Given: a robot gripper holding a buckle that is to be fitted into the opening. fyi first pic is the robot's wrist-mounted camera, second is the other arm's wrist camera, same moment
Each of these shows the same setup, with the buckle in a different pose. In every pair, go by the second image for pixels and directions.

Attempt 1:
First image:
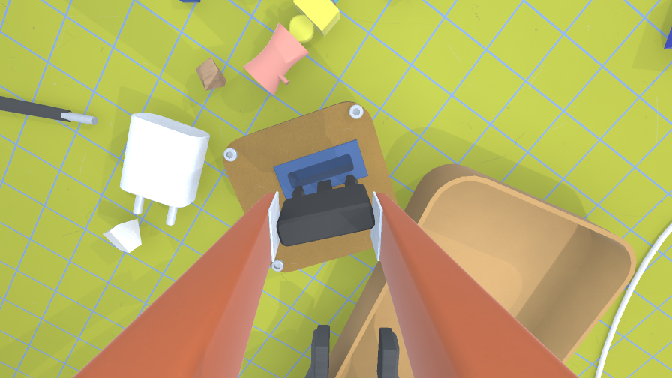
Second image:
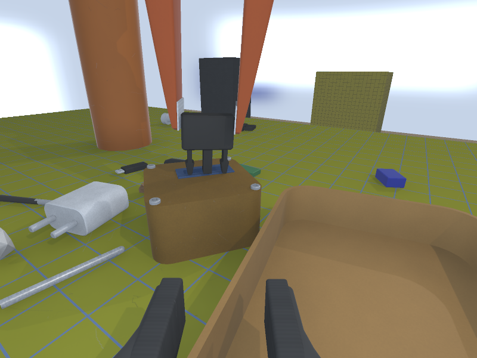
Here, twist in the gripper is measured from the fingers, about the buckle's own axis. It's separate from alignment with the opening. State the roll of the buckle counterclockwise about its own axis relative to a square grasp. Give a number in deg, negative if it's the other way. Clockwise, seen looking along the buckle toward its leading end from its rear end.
13

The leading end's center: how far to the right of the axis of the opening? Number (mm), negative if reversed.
1.5

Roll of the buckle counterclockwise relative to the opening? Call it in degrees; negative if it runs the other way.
-6

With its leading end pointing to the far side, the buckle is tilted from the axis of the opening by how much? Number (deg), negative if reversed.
4

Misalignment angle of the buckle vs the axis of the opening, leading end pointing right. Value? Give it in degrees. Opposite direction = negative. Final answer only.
-3

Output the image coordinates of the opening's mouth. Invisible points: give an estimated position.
[204, 169]

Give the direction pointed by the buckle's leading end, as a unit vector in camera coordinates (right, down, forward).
[-0.07, 0.90, 0.43]

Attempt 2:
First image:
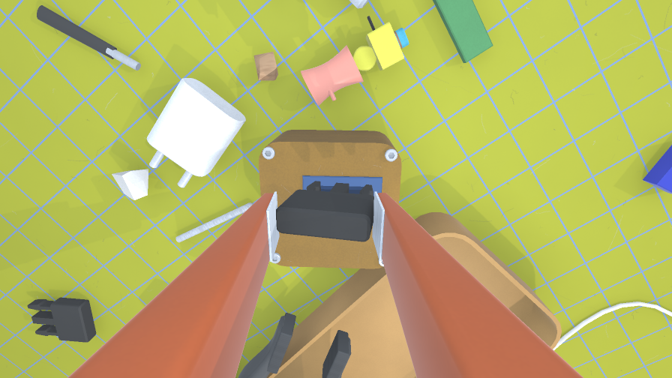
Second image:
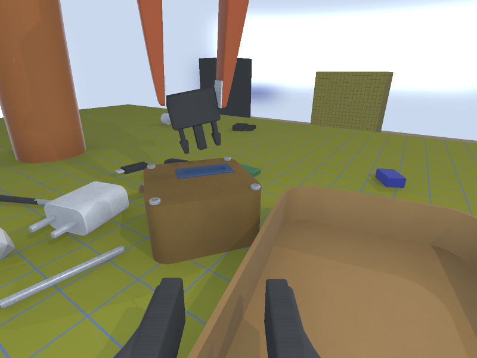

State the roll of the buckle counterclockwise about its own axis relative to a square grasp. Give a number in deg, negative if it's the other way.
0

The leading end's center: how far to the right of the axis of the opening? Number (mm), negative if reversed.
-0.9

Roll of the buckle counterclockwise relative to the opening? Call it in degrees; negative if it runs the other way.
0

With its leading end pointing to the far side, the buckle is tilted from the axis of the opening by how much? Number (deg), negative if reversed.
1

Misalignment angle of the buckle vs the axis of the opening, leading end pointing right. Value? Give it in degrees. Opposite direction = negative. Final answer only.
10

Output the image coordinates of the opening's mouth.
[204, 169]

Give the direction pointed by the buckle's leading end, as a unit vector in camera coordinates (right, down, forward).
[0.16, 0.90, 0.40]

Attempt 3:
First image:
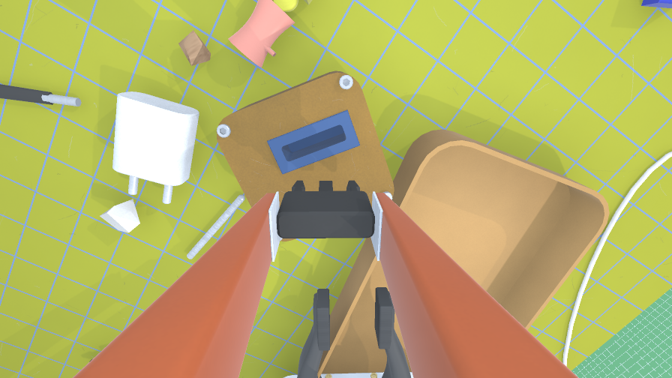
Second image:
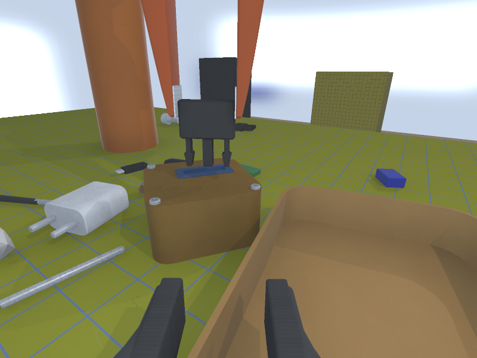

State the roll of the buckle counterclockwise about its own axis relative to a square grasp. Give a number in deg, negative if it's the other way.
0

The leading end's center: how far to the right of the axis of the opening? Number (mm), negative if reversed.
2.7

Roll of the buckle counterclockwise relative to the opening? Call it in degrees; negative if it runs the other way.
-21

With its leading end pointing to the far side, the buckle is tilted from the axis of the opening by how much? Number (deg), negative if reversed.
-2

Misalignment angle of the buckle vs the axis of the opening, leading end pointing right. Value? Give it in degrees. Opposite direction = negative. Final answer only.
-1

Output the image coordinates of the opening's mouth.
[204, 169]

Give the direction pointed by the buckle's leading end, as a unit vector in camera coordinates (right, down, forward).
[-0.02, 0.94, 0.34]
